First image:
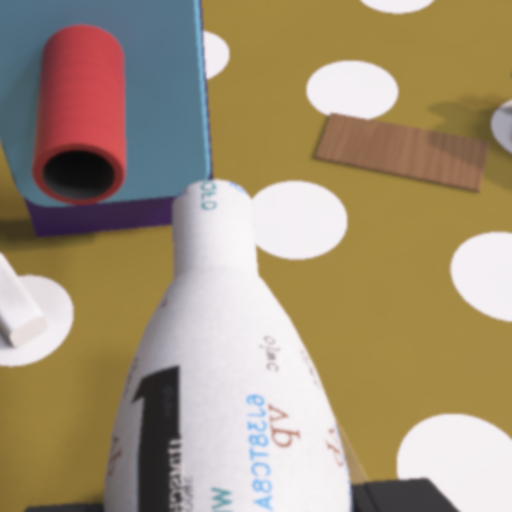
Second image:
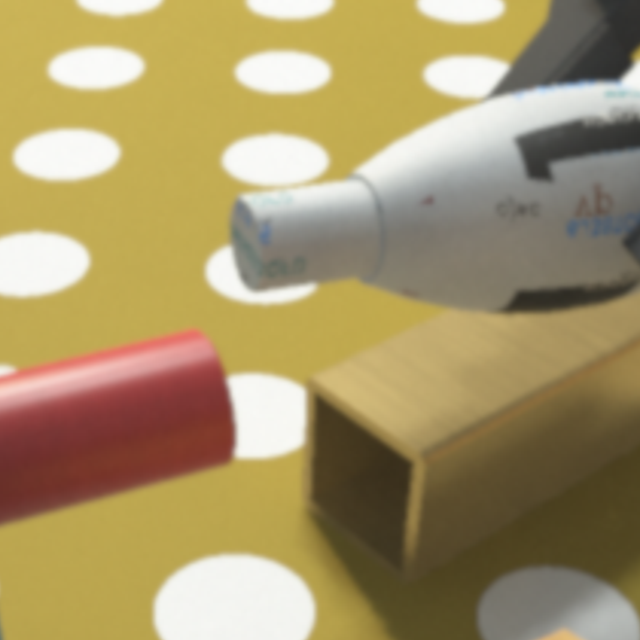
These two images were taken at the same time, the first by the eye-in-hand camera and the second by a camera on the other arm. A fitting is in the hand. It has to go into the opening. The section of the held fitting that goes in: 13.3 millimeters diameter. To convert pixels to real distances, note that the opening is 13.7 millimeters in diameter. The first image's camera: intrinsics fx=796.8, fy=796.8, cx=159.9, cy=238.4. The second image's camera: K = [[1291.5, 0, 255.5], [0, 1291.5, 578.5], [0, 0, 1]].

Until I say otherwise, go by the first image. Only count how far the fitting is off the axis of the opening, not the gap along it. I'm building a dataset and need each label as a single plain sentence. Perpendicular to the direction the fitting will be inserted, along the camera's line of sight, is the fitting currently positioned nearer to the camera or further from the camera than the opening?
It is positioned nearer to the camera.
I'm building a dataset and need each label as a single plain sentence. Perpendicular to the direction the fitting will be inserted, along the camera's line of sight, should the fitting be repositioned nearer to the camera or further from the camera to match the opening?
It should be repositioned further from the camera.
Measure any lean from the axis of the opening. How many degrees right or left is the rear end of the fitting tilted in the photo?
2.0° left.
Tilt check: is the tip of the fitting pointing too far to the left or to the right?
right
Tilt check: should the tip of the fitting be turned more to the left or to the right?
left
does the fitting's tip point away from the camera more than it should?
no
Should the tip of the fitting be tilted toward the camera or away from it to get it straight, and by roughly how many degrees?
Away from the camera, 3.4°
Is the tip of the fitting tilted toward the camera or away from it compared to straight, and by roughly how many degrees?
Toward the camera, 3.4°
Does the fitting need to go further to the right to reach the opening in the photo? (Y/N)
N
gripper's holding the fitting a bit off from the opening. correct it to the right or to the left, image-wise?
to the left
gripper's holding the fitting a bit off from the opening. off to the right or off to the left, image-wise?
to the right
